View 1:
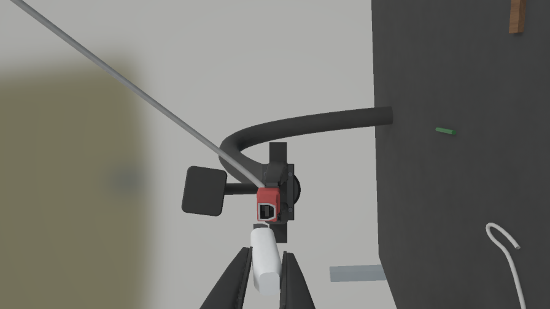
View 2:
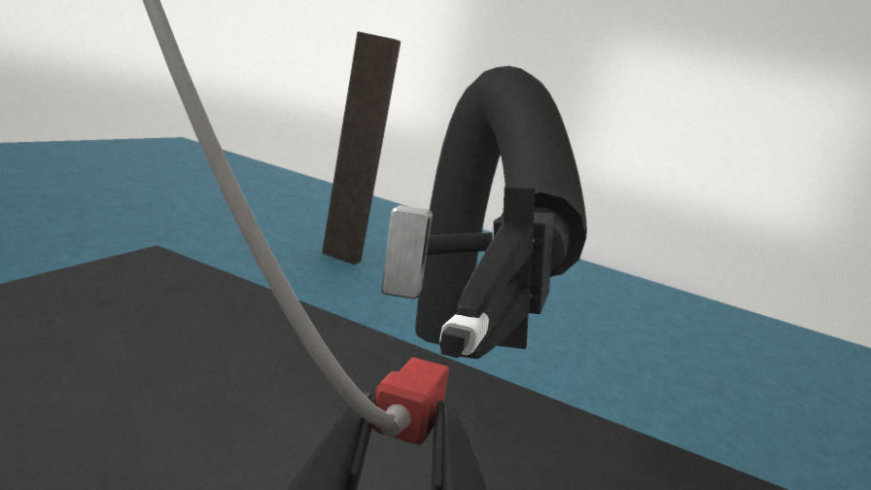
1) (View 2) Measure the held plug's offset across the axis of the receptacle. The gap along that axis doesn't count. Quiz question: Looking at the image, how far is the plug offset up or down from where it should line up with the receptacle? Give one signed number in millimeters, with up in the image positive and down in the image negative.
+1.5 mm
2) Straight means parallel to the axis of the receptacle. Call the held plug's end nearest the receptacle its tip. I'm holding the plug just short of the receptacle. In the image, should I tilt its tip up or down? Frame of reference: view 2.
Down
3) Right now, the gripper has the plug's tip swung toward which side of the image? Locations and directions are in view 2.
Right
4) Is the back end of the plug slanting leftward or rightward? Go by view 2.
It slants leftward.
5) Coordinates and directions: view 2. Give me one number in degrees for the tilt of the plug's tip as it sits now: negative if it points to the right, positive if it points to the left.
-4°
